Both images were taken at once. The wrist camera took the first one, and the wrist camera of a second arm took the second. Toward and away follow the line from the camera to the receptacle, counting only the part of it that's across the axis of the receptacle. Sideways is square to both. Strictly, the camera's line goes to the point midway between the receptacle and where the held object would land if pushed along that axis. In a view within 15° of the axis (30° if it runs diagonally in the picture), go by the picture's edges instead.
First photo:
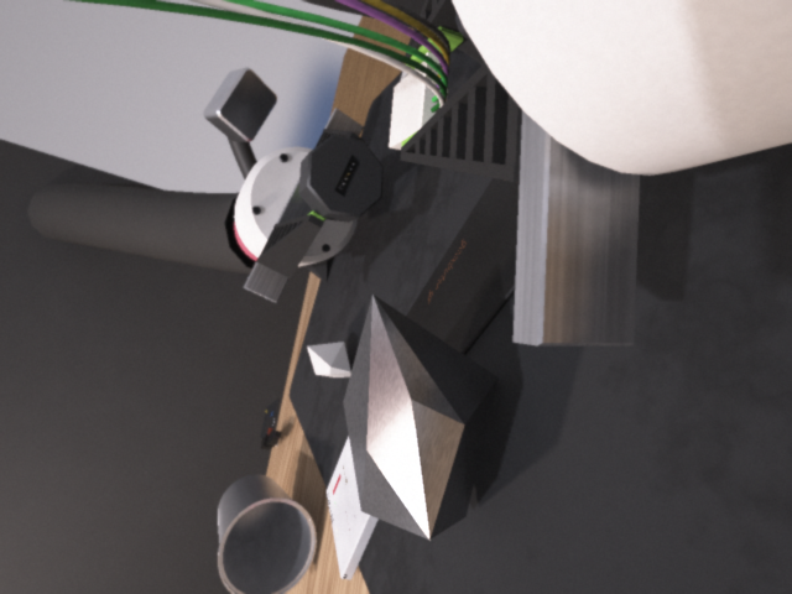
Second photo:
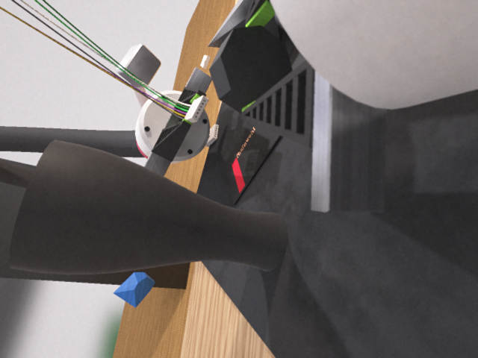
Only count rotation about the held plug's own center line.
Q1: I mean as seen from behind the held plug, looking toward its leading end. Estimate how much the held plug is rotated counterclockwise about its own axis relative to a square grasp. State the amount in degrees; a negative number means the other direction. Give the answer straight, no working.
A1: 0
